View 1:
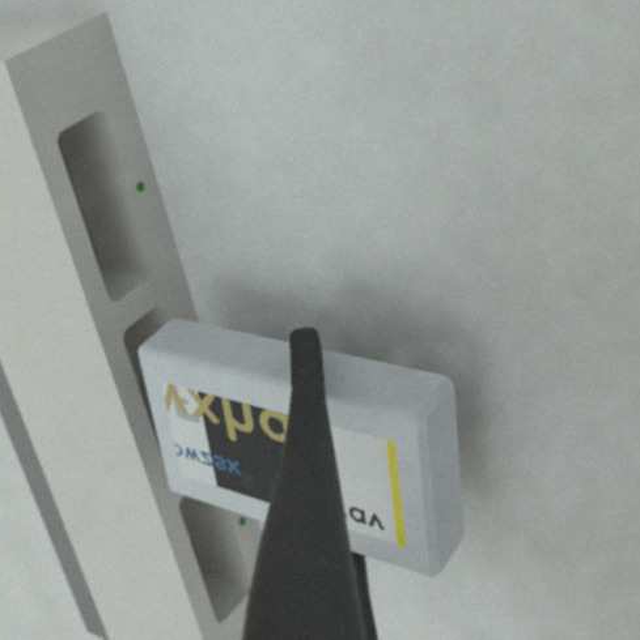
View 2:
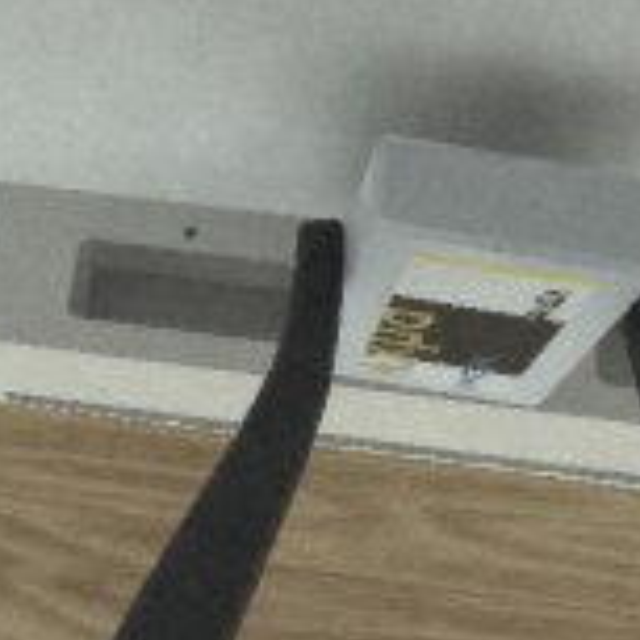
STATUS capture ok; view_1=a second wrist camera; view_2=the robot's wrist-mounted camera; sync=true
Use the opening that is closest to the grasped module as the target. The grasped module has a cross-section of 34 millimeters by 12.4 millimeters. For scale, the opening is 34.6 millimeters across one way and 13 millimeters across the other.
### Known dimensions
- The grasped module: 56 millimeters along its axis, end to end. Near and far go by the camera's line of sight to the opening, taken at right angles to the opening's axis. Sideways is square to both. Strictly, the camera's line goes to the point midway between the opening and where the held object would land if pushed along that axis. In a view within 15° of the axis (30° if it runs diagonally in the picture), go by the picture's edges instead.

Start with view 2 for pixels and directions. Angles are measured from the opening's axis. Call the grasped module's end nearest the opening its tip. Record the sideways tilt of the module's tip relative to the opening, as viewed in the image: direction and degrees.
Left, 5°
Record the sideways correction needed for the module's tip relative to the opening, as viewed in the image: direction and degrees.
Right, 5°
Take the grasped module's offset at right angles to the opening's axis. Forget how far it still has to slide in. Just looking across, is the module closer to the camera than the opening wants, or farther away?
closer
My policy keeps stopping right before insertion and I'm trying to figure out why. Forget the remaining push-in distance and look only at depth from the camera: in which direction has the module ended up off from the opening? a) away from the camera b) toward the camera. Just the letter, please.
b
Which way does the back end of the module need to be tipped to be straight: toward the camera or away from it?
The back end needs to be tipped toward the camera.
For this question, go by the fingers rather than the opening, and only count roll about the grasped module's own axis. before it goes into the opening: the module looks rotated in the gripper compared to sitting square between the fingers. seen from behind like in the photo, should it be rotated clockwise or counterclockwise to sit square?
counterclockwise
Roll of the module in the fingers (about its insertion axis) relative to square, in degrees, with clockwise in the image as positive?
2°
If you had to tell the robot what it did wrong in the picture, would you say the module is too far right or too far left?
I'd say it's too far left.
